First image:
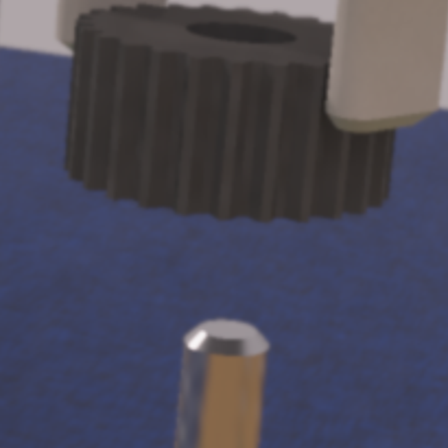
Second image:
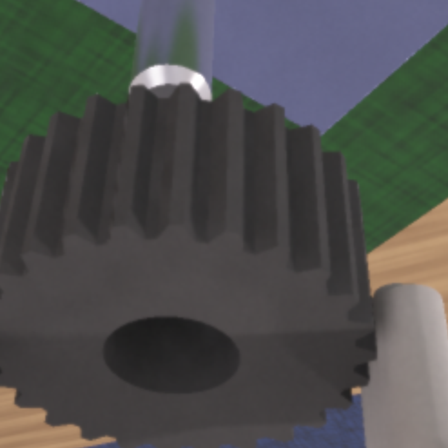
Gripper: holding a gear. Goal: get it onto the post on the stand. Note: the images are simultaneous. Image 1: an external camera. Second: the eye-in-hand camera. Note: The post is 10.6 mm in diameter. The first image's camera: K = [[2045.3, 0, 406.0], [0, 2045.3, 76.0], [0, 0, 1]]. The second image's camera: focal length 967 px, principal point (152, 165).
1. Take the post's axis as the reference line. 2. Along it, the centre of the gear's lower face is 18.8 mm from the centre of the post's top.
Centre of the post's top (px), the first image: (228, 329)
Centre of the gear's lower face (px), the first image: (227, 179)
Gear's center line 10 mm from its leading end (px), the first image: (235, 100)
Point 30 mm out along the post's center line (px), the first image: (250, 94)
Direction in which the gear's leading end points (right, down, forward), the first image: [-0.11, 0.98, 0.18]
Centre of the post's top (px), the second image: (169, 105)
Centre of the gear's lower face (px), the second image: (180, 218)
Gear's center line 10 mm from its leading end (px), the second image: (175, 289)
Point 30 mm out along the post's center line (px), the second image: (152, 297)
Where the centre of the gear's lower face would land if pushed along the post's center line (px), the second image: (187, 106)
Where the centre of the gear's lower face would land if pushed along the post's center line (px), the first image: (214, 324)
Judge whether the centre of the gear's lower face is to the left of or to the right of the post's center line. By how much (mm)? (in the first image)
1.8 mm left
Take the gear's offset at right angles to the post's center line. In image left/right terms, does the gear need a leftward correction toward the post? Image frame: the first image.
No
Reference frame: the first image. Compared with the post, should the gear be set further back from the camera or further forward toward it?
Further forward
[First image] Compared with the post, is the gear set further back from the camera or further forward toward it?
Further back
